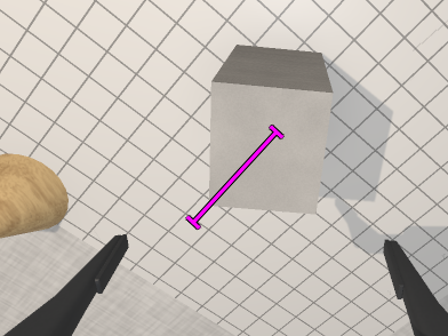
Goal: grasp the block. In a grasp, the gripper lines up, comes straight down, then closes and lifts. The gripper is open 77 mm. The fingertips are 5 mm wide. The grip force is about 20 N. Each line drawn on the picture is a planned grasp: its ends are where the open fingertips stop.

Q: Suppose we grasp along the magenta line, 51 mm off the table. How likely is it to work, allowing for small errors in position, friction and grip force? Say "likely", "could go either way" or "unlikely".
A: unlikely
